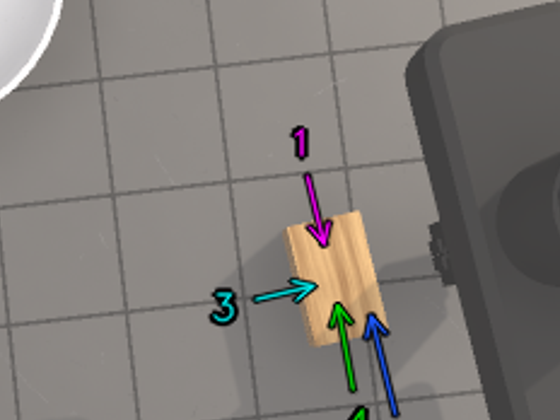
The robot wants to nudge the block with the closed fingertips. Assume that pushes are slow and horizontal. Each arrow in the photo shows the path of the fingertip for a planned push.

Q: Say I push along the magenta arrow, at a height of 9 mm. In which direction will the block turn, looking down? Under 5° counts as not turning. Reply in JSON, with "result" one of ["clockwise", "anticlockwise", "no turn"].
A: {"result": "no turn"}
